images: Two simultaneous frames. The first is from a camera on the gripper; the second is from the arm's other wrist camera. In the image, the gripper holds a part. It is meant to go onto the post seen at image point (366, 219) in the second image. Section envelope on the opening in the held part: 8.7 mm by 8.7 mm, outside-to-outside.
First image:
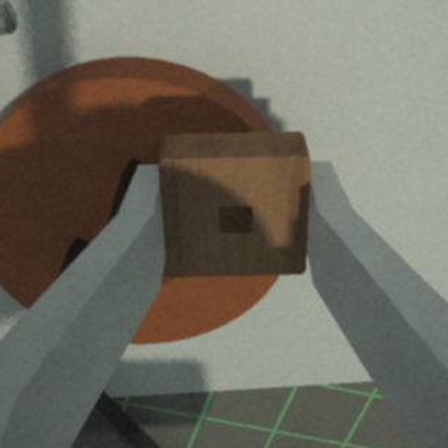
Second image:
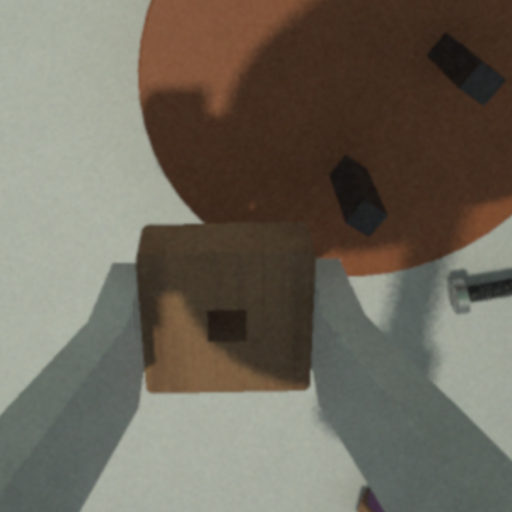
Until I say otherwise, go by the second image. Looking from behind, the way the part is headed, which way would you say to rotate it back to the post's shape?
Clockwise.

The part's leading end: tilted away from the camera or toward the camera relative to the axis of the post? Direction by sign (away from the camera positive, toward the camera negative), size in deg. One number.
0

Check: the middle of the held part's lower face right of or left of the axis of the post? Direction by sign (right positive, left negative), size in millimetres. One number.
-36.0

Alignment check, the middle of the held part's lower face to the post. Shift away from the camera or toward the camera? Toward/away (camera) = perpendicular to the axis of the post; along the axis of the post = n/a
toward

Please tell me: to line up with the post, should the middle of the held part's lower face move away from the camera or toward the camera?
toward
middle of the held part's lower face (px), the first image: (235, 191)
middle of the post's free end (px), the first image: (123, 219)
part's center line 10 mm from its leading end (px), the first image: (235, 213)
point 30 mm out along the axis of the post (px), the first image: (105, 292)
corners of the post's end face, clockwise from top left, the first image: (119, 205), (140, 216), (128, 232), (107, 221)
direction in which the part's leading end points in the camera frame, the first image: [-0.01, -0.42, 0.91]
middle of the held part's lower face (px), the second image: (226, 292)
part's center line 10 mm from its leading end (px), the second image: (226, 318)
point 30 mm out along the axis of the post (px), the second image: (395, 292)
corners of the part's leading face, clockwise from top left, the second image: (140, 224), (309, 220), (304, 354), (151, 357)
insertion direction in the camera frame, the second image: [-0.01, -0.42, 0.91]
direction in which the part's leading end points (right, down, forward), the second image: [-0.01, -0.42, 0.91]
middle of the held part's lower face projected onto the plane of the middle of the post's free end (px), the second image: (226, 274)
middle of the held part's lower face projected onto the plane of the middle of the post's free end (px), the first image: (234, 175)

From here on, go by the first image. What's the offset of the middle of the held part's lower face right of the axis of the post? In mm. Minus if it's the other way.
31.1

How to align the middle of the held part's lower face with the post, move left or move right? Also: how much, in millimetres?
left, 31.1 mm
